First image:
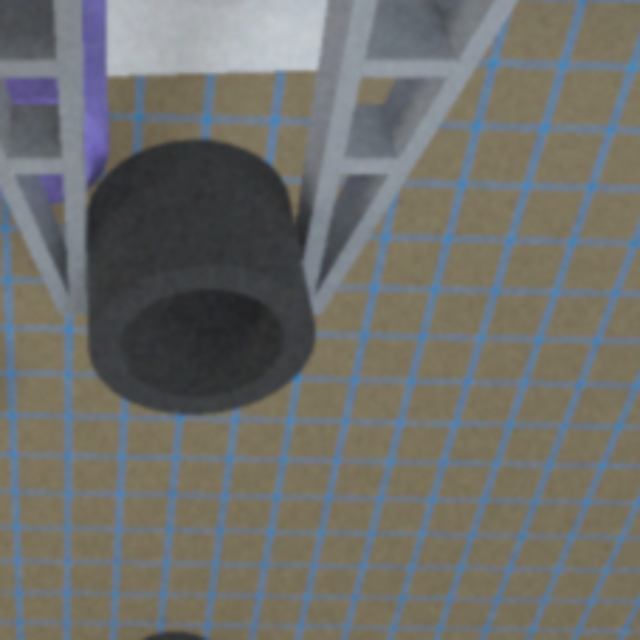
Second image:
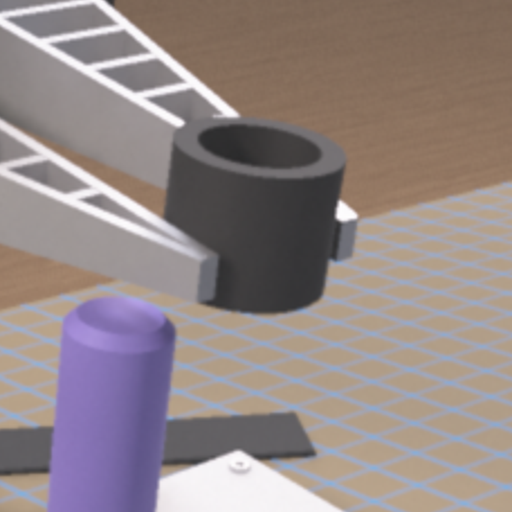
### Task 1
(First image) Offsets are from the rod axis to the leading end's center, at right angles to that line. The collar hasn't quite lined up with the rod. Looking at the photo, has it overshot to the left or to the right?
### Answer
It has overshot to the right.
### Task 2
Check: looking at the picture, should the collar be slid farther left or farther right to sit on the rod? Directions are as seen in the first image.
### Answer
Farther left
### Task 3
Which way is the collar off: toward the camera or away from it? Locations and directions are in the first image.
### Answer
Away from the camera, 6.0 mm.
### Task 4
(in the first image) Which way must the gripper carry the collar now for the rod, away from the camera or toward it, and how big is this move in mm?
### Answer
Toward the camera, 6.0 mm.
